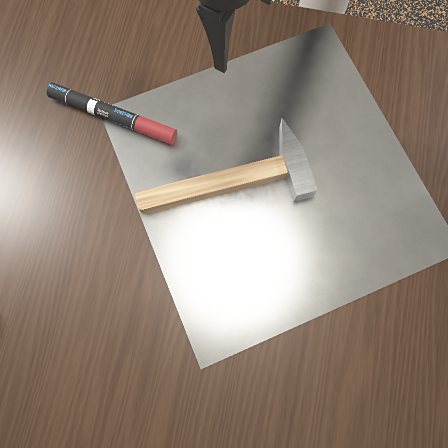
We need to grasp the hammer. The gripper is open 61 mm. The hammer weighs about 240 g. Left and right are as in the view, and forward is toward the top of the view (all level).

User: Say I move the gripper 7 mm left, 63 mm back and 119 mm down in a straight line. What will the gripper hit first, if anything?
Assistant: Nothing
